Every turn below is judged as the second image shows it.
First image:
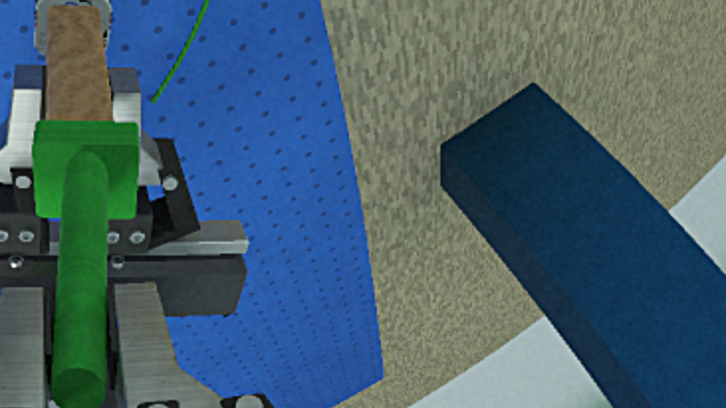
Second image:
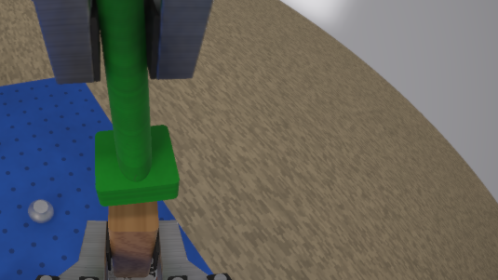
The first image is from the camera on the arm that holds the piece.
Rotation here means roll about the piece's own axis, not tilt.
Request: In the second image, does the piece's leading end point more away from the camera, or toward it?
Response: Away

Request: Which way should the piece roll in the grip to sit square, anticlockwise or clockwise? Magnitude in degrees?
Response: 0°

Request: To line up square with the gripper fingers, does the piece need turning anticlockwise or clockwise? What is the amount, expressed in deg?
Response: 0°

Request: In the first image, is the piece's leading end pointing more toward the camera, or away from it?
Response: Away
